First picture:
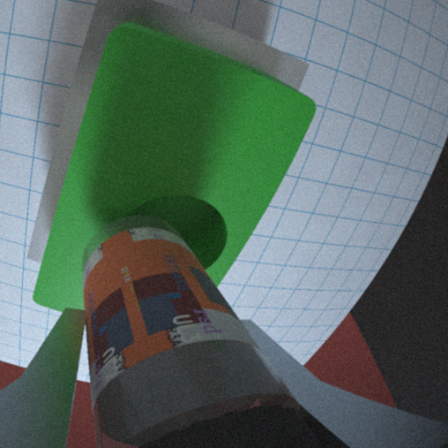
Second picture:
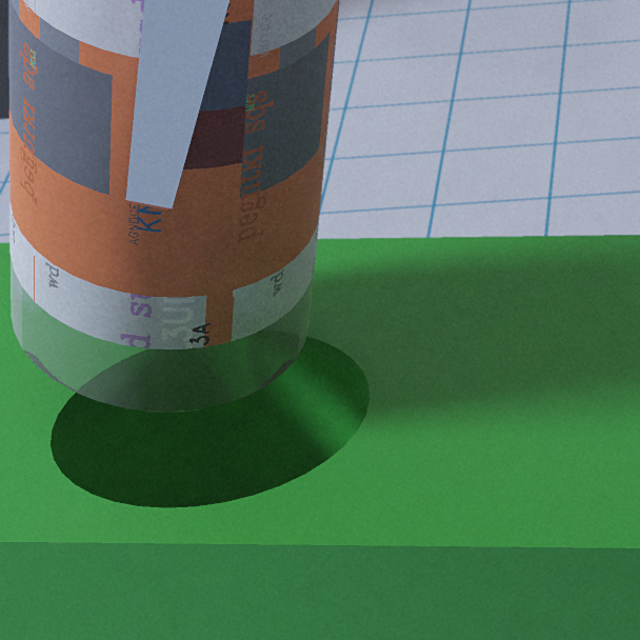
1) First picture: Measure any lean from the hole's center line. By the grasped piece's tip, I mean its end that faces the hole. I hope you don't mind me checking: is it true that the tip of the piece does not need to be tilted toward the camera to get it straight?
No
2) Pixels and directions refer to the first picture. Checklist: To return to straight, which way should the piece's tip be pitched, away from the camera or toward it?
The tip should be pitched 11° toward the camera.
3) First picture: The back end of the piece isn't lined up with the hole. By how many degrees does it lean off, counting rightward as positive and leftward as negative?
+12°
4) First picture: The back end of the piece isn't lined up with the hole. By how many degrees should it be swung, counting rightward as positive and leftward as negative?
-12°
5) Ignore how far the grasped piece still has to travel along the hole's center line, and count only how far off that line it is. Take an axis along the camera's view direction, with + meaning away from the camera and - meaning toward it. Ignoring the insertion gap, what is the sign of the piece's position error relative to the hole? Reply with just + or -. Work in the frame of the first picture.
+
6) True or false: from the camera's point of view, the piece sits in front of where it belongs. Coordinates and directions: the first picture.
False
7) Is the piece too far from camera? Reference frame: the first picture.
Yes
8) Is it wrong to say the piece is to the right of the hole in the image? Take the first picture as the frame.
Yes
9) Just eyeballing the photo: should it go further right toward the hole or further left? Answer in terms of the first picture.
It should go further right.
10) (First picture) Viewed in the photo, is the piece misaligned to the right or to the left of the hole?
Left
